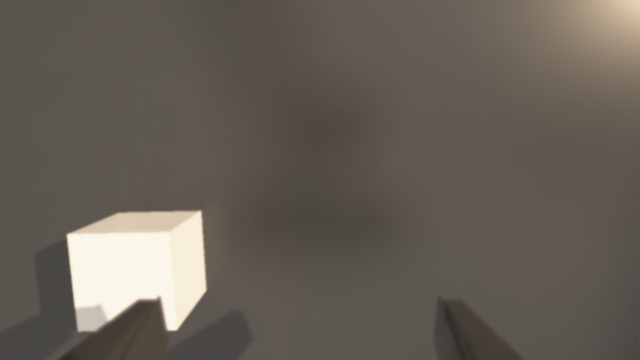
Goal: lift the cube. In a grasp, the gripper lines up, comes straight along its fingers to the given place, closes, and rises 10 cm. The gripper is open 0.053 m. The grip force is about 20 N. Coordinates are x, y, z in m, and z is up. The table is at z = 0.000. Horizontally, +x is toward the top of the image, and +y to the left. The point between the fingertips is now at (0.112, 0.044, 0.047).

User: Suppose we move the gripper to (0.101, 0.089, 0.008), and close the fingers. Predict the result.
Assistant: It's held firmly, and lifts cleanly.

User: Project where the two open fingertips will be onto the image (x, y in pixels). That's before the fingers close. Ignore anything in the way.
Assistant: (68, 291) and (245, 292)

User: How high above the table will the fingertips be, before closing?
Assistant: 0.008 m
